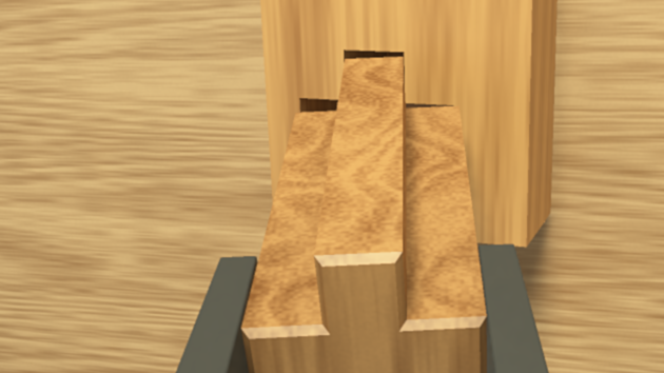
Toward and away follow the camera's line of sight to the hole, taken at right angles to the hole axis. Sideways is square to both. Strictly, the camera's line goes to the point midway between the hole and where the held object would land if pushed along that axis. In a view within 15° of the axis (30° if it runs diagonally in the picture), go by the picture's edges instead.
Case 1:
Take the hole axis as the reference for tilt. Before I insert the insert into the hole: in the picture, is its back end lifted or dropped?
Dropped

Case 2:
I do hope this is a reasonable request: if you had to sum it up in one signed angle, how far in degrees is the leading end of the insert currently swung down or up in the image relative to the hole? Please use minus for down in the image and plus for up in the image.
+20°

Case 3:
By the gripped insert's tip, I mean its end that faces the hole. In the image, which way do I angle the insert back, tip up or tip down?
Tip down

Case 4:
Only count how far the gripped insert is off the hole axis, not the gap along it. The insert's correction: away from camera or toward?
Away from the camera.

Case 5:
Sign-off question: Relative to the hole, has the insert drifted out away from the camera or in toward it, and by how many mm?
In toward the camera, 6 mm

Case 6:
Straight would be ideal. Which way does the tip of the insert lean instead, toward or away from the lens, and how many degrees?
Away from the lens, 10°

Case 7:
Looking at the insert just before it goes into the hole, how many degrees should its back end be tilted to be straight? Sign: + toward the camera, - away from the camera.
-10°

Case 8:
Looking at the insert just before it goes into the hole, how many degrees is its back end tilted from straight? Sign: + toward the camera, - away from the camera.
+10°
